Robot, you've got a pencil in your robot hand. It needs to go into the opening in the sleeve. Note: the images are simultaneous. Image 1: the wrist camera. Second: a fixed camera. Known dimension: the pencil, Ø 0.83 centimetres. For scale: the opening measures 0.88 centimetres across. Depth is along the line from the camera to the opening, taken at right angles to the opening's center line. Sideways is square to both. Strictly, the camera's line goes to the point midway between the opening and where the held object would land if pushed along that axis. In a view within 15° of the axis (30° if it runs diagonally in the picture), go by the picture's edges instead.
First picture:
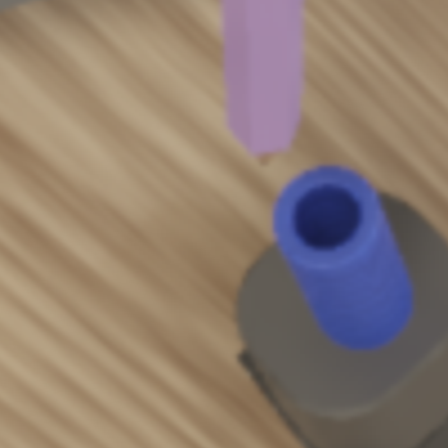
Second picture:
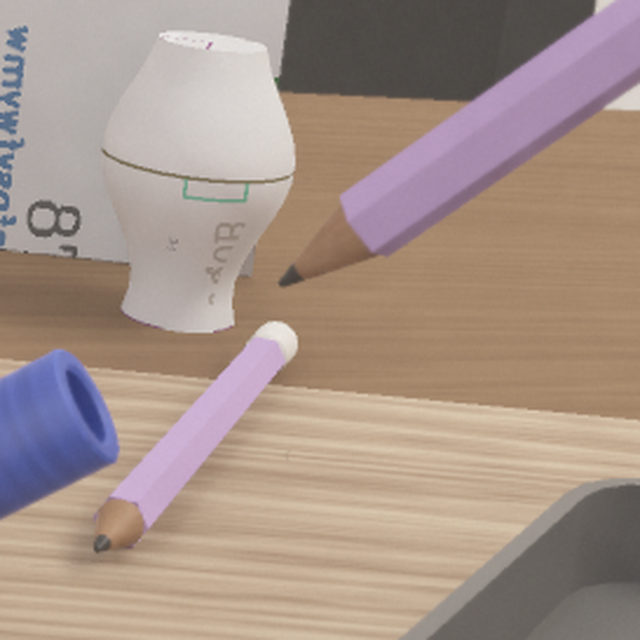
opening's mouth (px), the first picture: (325, 214)
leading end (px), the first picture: (264, 162)
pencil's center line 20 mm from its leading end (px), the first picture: (263, 88)
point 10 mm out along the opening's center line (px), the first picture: (310, 181)
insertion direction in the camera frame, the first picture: [0.22, 0.60, 0.77]
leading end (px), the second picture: (280, 284)
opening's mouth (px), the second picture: (88, 404)
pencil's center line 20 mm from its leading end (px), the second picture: (430, 179)
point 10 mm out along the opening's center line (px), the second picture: (169, 363)
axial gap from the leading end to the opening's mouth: 2.40 cm
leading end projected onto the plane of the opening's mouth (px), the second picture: (89, 382)
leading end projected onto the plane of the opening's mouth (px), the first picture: (303, 244)
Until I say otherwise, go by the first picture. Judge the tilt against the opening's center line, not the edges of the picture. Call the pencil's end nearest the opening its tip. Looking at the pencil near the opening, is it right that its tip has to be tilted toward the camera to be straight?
Yes
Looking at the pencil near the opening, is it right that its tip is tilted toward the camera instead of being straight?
No
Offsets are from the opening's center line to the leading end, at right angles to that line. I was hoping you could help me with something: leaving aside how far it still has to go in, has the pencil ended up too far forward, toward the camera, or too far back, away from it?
forward
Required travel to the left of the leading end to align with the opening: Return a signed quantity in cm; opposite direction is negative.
-0.40
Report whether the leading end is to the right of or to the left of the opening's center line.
left
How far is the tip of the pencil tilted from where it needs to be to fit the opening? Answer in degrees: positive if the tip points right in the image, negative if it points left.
-10°
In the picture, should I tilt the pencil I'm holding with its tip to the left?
No
